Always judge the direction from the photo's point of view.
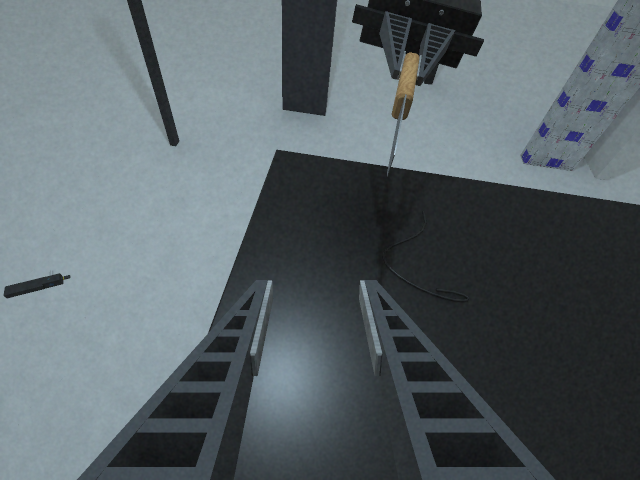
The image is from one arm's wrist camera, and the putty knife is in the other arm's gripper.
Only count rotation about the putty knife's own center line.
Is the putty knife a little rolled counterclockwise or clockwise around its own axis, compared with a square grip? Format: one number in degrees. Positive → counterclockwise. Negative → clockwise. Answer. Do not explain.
4.2
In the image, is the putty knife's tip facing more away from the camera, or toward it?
toward
